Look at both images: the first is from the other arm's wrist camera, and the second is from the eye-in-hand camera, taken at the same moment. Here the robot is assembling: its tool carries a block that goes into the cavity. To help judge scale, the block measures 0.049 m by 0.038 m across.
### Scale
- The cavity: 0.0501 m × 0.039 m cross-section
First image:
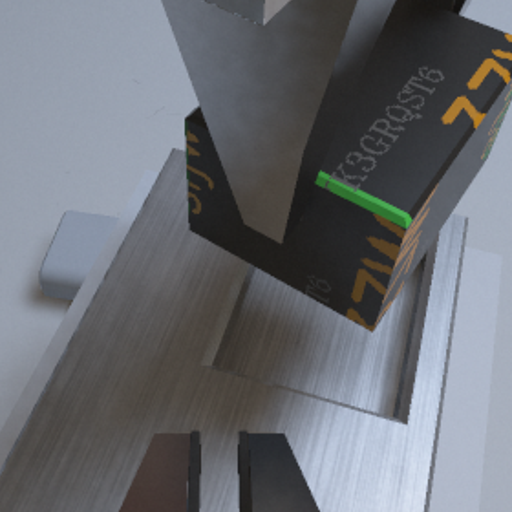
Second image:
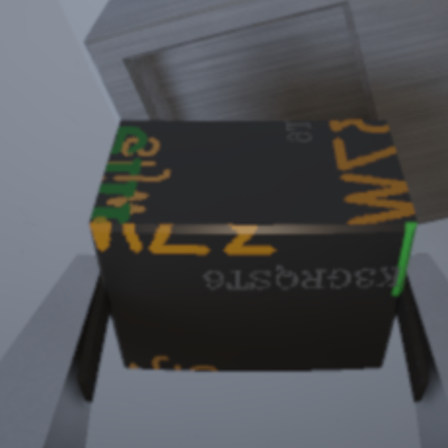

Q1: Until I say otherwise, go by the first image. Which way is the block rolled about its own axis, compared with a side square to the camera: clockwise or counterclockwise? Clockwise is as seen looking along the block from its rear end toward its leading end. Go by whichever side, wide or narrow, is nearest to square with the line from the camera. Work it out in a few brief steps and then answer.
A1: Across its leading end, its midline runs from (264, 156) to (429, 238)
Square to the camera, that would run from (252, 177) to (438, 214)
So it's rolled about 20° clockwise
Answer: clockwise
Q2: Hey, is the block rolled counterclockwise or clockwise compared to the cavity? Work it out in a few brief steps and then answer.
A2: Across its leading end, its midline runs from (264, 156) to (429, 238)
Matched to the cavity, that would run from (253, 174) to (438, 218)
So it's rolled about 17° clockwise
Answer: clockwise
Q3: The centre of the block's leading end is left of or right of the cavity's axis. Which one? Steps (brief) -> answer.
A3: Leading end at (343, 195), cavity at (329, 292)
Gap along the axis ≈ 30.7 mm
Pushed straight in, it lands at (323, 291)
Its miss has a component of 6.0 px left
Scale that way ≈ 4.52 px/mm
Offset = 6.0 / 4.52 = 1.3 mm
Answer: left
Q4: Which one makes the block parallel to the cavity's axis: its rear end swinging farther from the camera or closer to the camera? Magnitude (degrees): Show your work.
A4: Leading end at (343, 195)
20 mm back along its center line: (359, 119)
If it were straight, that would be at (360, 114)
The difference has a component of 4.3 px closer to the camera
At about 3.69 px/mm, that's 4.3 / 3.69 = 1.2 mm
Its rear end leans asin(1.2 / 20) = 3° that way, so its leading end points farther from the camera
Answer: 3 degrees farther
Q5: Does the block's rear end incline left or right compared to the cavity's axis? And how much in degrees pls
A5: 0 degrees
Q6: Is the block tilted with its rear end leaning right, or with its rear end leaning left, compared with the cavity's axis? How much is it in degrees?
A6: 0 degrees
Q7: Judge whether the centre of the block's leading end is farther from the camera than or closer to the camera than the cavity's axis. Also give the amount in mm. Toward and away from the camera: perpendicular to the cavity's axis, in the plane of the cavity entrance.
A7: 0.0 mm
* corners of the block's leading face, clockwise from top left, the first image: (323, 92), (480, 162), (369, 328), (195, 231)
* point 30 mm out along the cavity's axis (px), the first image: (350, 199)
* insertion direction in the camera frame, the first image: [-0.02, 0.66, 0.75]
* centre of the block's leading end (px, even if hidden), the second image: (253, 197)
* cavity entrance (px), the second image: (258, 107)
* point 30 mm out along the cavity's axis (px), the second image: (251, 190)
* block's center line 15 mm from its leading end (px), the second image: (253, 250)
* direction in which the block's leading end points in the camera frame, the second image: [0.00, -0.52, 0.85]
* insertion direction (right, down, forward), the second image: [0.06, -0.54, 0.84]
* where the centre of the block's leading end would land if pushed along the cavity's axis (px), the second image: (260, 111)
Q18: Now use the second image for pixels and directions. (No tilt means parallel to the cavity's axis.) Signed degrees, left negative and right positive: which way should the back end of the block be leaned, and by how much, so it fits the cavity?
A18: -3°
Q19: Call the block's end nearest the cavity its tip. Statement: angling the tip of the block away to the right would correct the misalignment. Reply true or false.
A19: true
